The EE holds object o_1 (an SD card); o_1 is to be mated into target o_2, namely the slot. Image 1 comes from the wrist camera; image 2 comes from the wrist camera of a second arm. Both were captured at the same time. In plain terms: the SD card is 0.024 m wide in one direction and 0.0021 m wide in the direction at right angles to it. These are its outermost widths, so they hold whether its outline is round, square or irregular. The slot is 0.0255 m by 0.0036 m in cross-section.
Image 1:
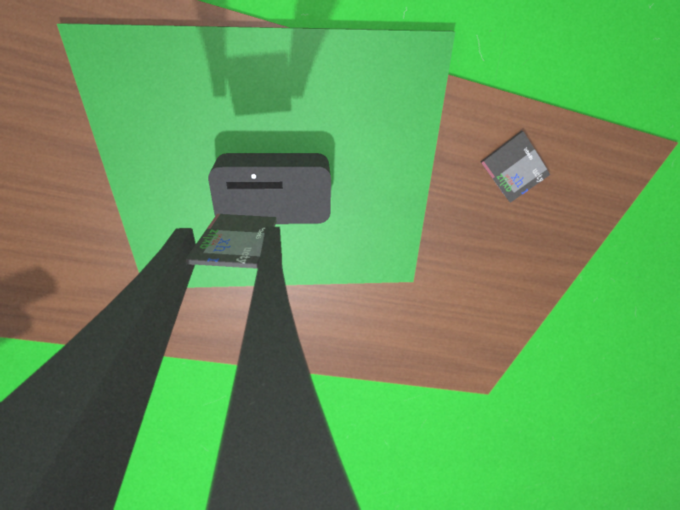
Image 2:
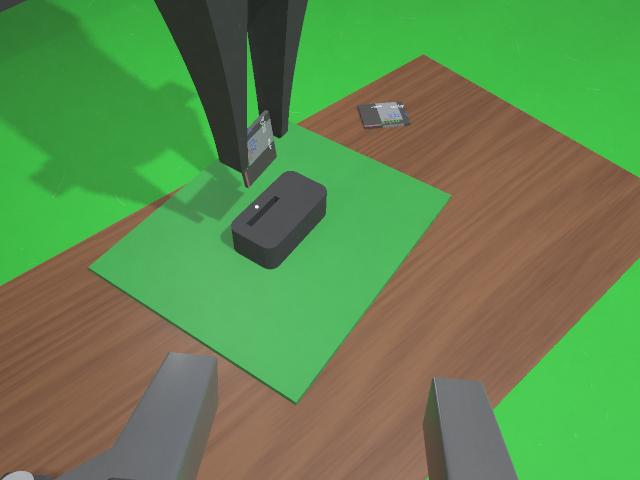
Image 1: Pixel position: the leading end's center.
[247, 217]
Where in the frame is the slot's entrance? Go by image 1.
[254, 185]
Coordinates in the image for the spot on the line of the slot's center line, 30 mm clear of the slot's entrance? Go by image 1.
[246, 217]
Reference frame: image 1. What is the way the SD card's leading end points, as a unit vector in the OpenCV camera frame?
[0.07, -0.55, 0.83]
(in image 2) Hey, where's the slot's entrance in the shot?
[263, 210]
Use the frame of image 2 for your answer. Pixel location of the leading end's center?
[261, 171]
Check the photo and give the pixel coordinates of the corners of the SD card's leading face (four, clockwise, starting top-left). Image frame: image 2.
[273, 155], [277, 157], [248, 188], [245, 186]
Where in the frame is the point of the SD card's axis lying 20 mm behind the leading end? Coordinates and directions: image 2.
[255, 144]
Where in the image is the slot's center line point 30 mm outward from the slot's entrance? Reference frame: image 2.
[260, 169]
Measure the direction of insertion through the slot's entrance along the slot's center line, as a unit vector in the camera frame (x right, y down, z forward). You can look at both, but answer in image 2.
[-0.03, 0.64, 0.77]
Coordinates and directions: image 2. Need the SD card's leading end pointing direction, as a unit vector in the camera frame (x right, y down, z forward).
[0.05, 0.55, 0.83]
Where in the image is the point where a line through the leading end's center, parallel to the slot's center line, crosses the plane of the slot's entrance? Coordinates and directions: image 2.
[264, 211]
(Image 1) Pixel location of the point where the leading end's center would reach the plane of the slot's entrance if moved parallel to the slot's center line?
[254, 186]
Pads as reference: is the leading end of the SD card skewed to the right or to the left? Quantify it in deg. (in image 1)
8.1° right
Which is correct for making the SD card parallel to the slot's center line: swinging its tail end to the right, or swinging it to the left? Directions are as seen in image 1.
Right
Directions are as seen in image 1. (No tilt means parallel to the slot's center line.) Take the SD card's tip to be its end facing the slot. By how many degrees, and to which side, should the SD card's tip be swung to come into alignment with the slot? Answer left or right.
7.7 degrees, left
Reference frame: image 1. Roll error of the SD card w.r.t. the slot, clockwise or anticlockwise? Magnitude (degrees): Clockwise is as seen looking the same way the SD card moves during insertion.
0.0°
